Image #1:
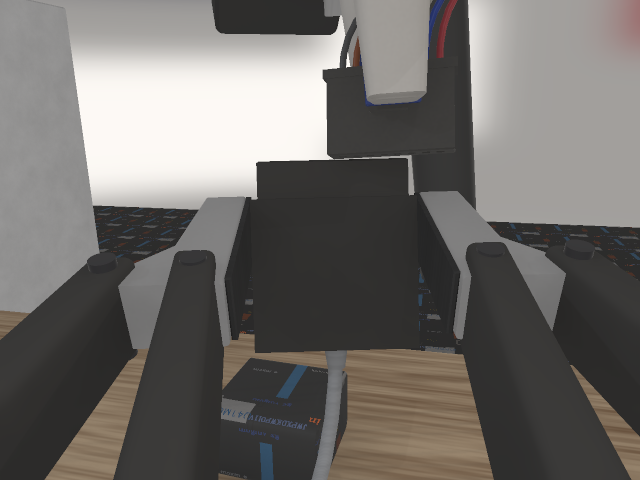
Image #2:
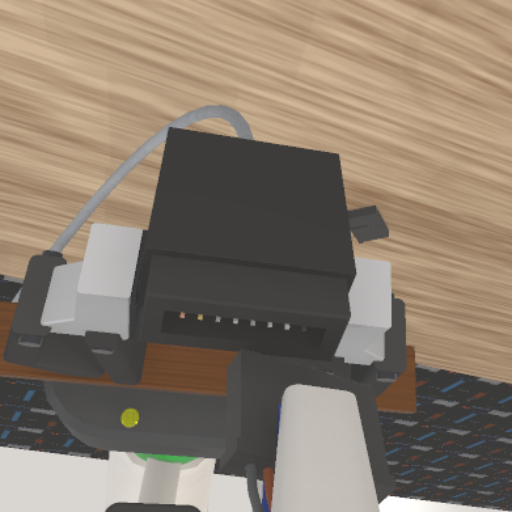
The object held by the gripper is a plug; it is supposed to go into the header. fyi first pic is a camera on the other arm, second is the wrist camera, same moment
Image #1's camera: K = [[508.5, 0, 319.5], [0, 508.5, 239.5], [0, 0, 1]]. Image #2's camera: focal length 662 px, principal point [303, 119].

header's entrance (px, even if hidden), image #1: [331, 162]
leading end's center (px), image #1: [390, 154]
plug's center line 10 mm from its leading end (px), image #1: [390, 108]
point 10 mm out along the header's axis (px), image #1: [330, 119]
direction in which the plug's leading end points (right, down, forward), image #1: [0.01, 1.00, 0.00]
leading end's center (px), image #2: [302, 375]
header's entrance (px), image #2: [244, 330]
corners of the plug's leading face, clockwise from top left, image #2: [241, 346], [373, 385], [357, 402], [227, 365]
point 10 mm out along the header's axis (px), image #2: [242, 384]
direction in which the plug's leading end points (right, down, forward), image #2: [-0.07, -0.54, 0.84]
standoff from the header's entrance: 0.3 mm
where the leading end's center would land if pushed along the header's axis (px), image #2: [302, 374]
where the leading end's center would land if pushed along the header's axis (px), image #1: [390, 155]
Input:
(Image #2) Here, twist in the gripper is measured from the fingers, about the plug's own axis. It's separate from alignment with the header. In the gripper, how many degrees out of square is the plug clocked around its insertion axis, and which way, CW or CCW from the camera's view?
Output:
16° CW
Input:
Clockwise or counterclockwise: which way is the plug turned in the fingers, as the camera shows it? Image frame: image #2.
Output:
clockwise
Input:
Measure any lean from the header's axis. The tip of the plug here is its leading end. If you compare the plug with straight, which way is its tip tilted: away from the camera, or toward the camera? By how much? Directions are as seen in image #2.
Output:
Away from the camera, 2 degrees
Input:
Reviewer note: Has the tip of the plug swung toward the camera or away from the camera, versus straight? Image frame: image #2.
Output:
The tip has swung 2° away from the camera.
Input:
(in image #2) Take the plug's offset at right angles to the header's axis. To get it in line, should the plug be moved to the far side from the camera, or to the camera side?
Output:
To the camera side, 12.9 mm.
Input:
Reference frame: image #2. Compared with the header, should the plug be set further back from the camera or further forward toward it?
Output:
Further forward
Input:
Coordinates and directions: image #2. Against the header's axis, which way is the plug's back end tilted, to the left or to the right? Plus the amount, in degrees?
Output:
right, 1°
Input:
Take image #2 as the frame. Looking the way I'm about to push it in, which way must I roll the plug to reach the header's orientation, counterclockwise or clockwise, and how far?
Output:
Counterclockwise, 16°.
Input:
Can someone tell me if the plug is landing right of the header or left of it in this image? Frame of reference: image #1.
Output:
It's landing right of it.
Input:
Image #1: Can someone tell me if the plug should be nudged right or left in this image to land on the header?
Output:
It should be nudged left.
